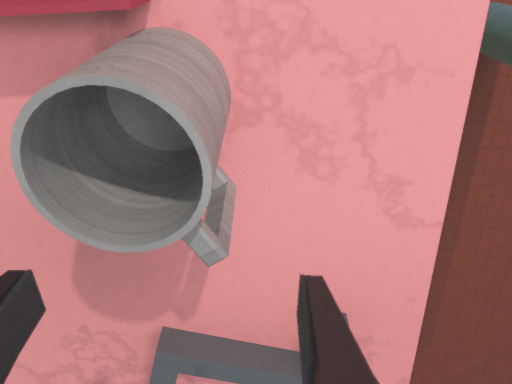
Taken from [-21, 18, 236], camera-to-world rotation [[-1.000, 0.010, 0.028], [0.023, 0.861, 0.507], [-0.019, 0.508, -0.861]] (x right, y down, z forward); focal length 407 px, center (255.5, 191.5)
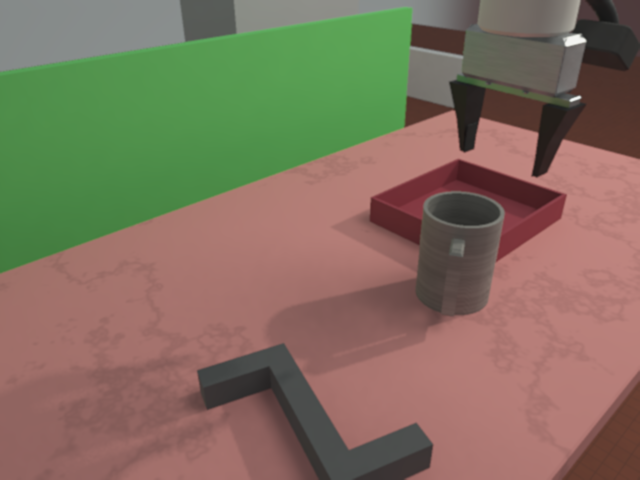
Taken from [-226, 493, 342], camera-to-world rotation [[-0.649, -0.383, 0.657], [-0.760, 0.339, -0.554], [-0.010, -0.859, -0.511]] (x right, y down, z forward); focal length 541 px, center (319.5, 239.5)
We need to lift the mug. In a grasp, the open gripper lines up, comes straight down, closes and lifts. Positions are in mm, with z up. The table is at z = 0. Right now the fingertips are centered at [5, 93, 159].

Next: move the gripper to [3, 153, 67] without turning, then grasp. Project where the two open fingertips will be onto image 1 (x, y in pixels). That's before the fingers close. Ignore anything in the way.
[159, 249] and [286, 251]

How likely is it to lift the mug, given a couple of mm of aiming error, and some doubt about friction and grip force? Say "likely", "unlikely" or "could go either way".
unlikely

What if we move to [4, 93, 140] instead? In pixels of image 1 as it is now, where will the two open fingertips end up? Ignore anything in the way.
[73, 244] and [296, 248]

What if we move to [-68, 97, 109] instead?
[304, 198] and [488, 201]
